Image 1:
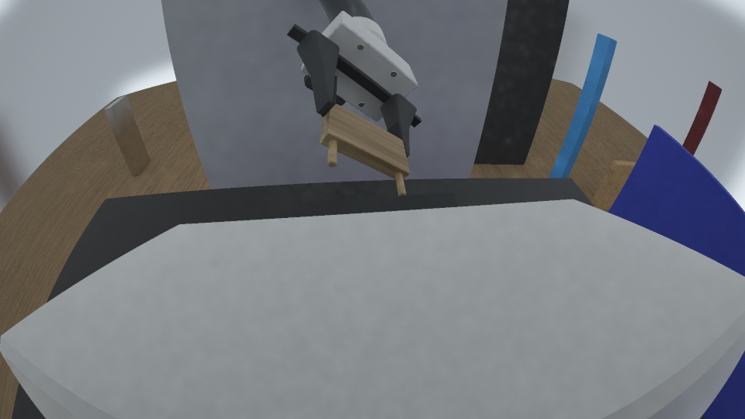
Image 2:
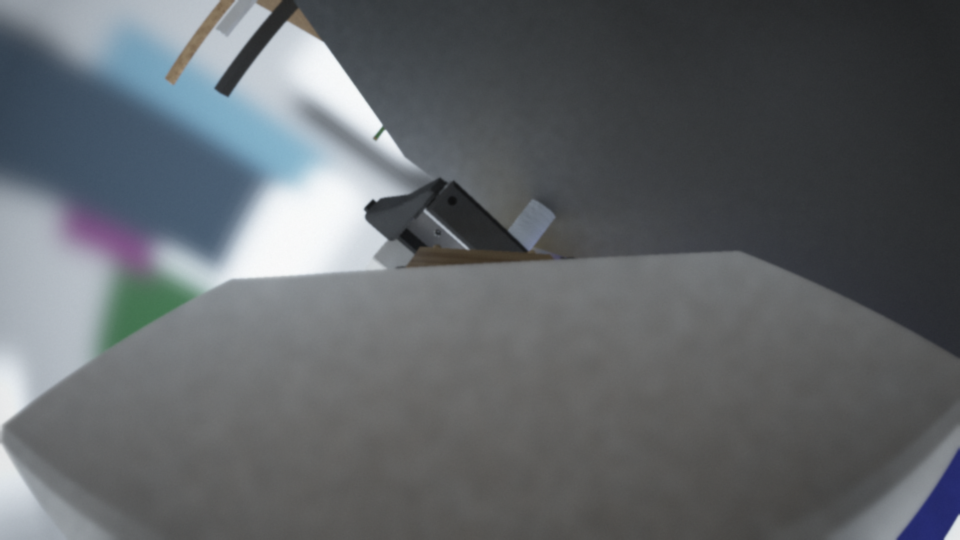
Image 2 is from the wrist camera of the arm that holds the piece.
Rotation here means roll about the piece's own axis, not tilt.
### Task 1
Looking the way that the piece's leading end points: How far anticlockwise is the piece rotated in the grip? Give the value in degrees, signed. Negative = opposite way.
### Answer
-7
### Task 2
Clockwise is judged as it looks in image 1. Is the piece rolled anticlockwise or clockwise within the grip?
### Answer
anticlockwise
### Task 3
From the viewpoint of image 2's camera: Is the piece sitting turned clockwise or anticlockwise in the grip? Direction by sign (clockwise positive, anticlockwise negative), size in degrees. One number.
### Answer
7
